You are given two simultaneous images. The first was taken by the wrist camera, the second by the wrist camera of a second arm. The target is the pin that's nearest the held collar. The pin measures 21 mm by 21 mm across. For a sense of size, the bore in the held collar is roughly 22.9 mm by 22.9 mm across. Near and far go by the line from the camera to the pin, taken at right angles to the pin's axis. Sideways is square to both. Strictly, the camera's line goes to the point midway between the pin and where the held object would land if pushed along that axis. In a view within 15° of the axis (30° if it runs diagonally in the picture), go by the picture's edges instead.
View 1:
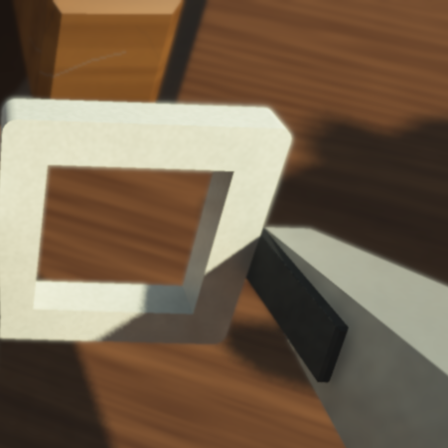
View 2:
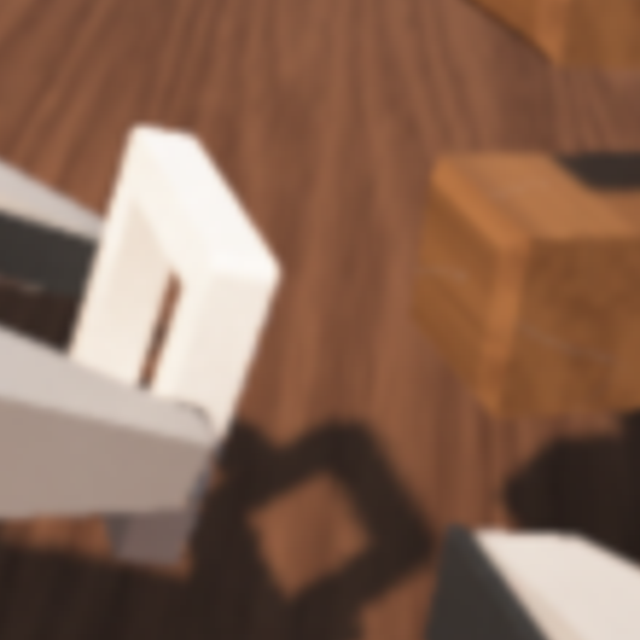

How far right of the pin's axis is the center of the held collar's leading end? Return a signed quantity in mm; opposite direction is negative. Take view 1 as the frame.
-5.2
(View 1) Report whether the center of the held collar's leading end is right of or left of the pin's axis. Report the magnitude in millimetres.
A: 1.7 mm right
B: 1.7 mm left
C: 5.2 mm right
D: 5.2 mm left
D
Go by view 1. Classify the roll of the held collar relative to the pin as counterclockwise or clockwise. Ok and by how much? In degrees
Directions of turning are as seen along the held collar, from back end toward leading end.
0.0°
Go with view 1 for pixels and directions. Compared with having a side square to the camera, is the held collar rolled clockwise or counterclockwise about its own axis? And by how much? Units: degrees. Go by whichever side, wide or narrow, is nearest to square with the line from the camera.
Clockwise, 22.0°
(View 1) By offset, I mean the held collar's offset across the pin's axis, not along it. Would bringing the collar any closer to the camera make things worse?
No
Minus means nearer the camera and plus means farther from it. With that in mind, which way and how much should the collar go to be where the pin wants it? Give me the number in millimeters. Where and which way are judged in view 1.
-4.9 mm
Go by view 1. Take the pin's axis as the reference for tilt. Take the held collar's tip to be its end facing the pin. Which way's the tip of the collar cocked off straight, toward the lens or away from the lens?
Away
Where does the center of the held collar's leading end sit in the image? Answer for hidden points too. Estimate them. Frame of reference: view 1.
(118, 218)
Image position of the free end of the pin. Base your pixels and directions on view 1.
(107, 63)
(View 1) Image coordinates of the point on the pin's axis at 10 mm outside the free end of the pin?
(119, 100)
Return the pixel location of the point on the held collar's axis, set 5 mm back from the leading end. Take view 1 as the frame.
(124, 238)
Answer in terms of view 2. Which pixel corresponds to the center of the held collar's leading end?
(187, 344)
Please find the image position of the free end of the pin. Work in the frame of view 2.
(452, 285)
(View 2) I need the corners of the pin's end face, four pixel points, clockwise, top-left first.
(430, 179), (501, 248), (474, 394), (409, 318)
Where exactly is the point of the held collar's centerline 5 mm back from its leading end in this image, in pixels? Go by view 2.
(142, 336)
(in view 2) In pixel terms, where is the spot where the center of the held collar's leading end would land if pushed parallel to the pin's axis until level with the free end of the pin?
(433, 327)
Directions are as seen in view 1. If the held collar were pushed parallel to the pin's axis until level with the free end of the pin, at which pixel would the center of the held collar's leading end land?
(84, 98)
